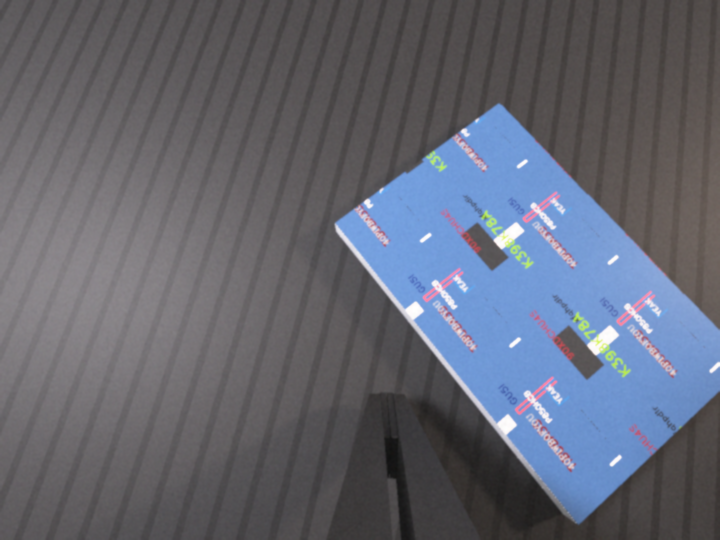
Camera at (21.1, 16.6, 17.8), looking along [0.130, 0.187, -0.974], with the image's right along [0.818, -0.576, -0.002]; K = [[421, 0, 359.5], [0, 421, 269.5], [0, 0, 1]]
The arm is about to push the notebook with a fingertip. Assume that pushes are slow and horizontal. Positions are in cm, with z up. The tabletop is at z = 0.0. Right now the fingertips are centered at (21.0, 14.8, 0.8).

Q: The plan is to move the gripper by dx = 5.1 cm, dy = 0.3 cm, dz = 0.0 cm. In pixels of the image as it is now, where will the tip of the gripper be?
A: (484, 327)

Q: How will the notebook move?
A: It slides along with almost no turn.

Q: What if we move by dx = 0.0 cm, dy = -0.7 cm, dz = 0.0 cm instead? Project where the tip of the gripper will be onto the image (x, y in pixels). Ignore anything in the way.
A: (396, 425)
